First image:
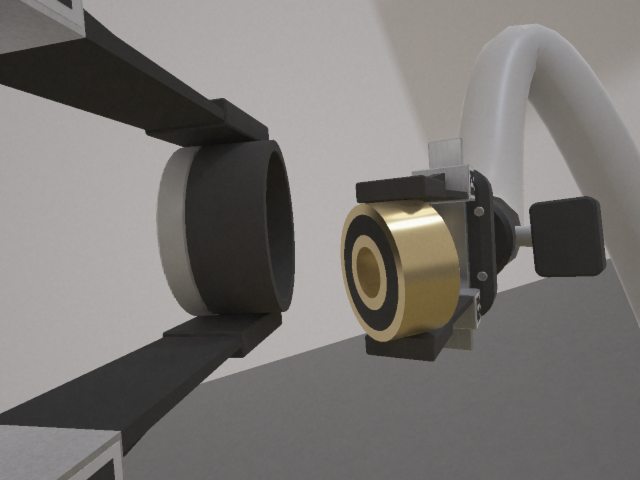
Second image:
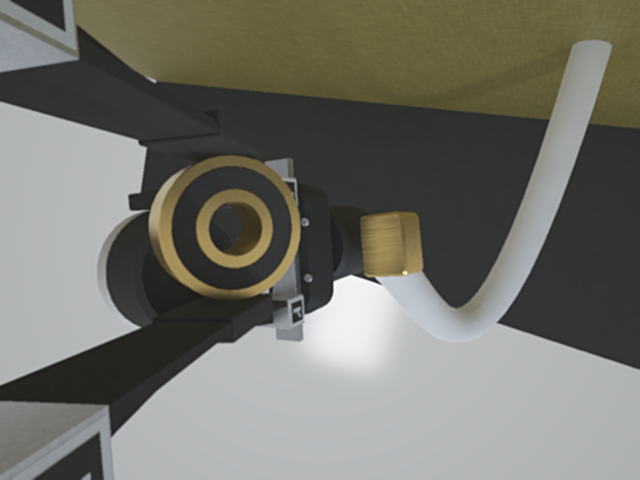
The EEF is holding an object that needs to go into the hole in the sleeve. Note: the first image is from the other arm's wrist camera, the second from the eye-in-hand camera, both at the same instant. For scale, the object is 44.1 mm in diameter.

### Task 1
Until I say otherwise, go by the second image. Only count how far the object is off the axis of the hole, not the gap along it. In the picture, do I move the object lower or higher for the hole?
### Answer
Move it lower in the picture.
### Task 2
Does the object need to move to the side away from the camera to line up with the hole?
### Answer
Yes
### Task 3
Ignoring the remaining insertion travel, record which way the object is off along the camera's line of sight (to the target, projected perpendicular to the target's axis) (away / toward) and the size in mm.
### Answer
Toward, 9.6 mm
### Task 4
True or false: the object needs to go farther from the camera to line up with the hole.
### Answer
True
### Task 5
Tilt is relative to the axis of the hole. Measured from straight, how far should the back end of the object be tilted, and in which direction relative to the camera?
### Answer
23°, away from the camera
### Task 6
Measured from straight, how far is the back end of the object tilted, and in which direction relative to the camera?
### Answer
23°, toward the camera
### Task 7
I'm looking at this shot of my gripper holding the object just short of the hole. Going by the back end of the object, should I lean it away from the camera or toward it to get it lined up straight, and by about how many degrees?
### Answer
Away from the camera, 23°
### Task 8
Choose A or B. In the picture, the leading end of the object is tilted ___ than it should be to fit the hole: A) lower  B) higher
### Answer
B
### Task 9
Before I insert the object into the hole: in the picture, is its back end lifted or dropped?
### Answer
Dropped
